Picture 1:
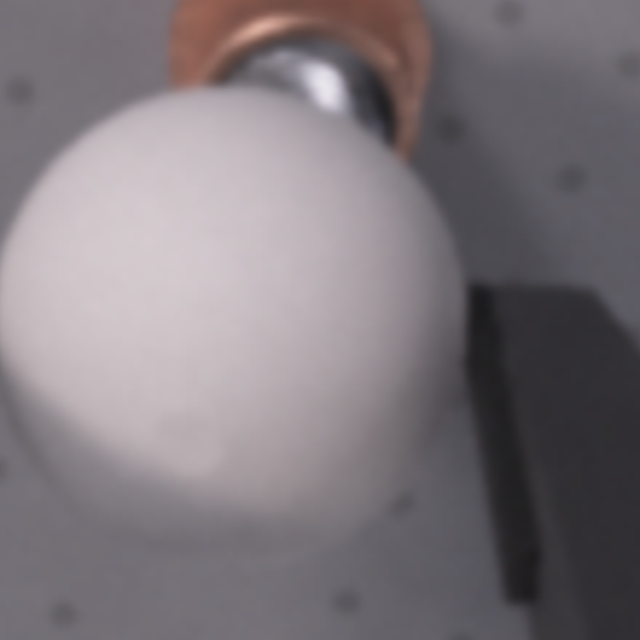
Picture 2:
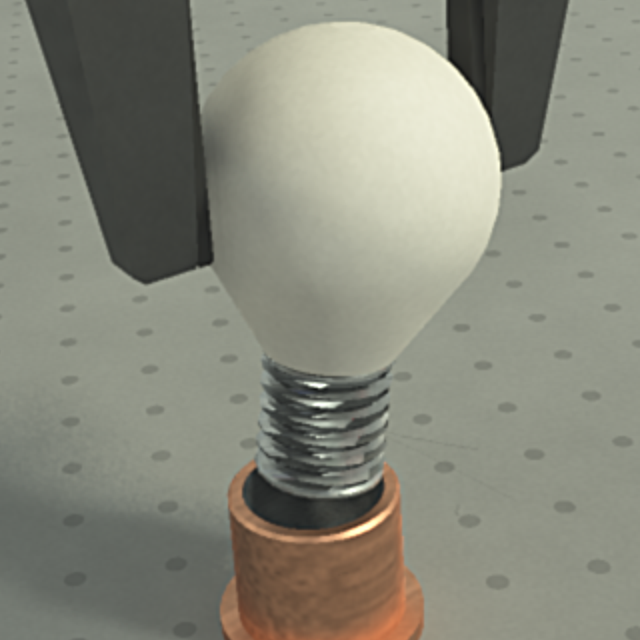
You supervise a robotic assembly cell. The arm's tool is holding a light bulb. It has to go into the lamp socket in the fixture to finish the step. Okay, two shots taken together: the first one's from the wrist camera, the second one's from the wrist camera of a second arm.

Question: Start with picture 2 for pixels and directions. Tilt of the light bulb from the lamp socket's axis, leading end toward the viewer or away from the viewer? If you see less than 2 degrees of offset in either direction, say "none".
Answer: toward
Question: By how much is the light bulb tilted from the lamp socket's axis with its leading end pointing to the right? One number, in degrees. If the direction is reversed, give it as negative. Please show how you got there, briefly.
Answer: Leading end at (319, 469)
30 mm back along its center line: (340, 200)
If it were straight, that would be at (300, 209)
The difference has a component of 40.2 px to the right
At about 10.04 px/mm, that's 40.2 / 10.04 = 4.0 mm
Its back end leans asin(4.0 / 30) = 8° that way, so its leading end points to the left
Answer: -8
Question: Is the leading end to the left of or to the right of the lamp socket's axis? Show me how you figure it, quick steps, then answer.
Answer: Leading end at (319, 469), lamp socket at (313, 486)
Gap along the axis ≈ 2.4 mm
Pushed straight in, it lands at (320, 487)
Its miss has a component of 7.1 px to the right
Scale that way ≈ 9.37 px/mm
Offset = 7.1 / 9.37 = 0.8 mm
Answer: right
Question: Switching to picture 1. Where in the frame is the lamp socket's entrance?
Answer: (302, 126)
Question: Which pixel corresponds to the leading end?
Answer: (296, 131)
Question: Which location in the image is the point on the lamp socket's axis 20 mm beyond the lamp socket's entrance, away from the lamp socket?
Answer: (308, 237)
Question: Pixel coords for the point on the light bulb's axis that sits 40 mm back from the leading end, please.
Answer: (209, 380)
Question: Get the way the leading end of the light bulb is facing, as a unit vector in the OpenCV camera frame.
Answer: [0.14, -0.32, 0.94]
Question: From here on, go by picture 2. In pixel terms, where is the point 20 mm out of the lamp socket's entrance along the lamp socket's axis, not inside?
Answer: (301, 320)
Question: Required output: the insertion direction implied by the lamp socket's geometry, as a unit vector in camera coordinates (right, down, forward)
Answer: [0.07, 0.93, 0.35]
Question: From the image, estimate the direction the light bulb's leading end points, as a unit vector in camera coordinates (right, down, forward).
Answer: [-0.06, 0.96, 0.27]
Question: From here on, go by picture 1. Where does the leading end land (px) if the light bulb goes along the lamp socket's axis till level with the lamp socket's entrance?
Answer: (296, 119)
